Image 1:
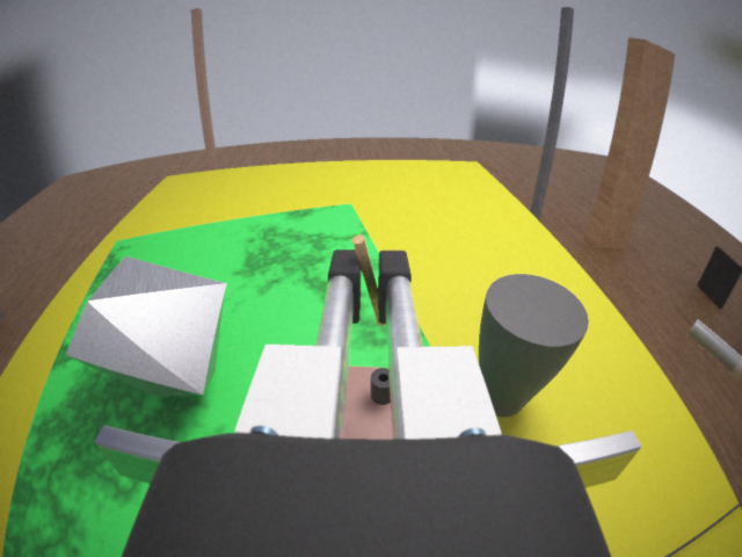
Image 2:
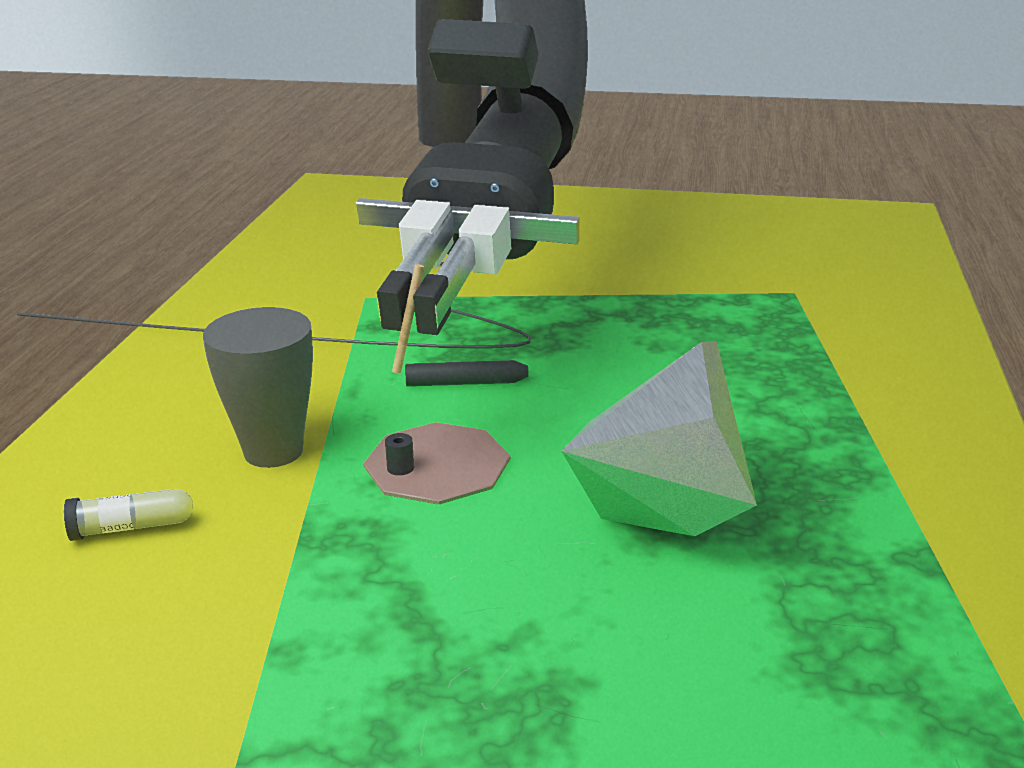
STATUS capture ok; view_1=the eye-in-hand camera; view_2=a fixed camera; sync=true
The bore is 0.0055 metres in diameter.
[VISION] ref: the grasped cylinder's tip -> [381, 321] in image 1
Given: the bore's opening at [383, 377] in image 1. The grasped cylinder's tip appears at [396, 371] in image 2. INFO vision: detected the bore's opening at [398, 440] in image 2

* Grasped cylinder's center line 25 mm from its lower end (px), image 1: [372, 289]
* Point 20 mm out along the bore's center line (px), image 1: [384, 353]
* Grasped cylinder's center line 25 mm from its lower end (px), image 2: [407, 323]
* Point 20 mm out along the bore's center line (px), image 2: [396, 406]
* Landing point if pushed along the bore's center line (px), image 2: [401, 442]
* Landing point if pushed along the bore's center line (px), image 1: [379, 375]

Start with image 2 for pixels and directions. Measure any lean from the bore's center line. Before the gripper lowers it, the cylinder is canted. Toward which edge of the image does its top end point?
Right

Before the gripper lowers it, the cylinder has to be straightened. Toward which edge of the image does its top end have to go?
Left

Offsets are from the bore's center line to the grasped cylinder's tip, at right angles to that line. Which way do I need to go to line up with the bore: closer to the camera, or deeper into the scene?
Deeper into the scene.

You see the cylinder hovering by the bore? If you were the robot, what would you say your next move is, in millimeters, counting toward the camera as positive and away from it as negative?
-2.3 mm

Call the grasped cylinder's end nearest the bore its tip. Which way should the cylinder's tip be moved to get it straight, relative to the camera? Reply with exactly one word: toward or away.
away

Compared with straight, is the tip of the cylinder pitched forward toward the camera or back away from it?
The tip is pitched forward toward the camera.
